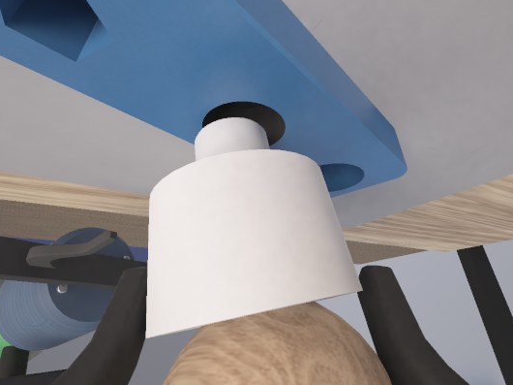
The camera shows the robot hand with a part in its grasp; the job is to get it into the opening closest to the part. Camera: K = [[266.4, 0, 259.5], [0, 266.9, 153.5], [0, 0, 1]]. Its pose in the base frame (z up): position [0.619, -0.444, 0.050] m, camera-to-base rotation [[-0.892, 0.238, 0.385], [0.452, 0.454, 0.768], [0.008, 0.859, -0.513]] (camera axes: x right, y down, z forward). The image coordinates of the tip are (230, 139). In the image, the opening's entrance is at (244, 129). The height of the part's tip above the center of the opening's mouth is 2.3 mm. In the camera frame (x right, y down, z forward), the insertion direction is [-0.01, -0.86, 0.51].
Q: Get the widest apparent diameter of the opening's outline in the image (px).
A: 83
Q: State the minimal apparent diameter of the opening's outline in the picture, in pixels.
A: 49
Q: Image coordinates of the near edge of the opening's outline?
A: (246, 101)
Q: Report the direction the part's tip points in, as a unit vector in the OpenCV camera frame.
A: [-0.19, -0.84, 0.51]
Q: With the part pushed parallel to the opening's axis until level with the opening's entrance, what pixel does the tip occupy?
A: (231, 134)
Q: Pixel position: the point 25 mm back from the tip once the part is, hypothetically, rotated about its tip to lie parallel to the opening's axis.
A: (226, 206)
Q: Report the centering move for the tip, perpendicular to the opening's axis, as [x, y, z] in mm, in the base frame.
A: [-5.6, -0.4, 0.0]
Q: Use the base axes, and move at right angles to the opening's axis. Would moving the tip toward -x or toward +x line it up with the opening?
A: -x
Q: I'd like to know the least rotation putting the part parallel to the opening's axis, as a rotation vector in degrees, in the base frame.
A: [4, 9, 0]
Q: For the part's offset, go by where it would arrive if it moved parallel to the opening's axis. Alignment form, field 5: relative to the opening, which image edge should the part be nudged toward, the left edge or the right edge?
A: Right edge
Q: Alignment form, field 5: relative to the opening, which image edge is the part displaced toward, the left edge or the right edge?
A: Left edge
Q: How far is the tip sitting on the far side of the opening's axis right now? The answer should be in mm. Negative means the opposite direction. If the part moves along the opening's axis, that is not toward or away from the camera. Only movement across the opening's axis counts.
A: +3.3
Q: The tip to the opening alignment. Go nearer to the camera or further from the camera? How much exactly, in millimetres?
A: 3.3 mm nearer
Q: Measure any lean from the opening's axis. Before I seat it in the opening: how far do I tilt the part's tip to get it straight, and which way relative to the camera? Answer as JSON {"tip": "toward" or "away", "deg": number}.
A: {"tip": "toward", "deg": 2}
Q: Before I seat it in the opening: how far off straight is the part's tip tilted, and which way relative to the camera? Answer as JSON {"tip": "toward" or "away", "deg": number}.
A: {"tip": "away", "deg": 2}
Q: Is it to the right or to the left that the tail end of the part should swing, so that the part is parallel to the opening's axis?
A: Left
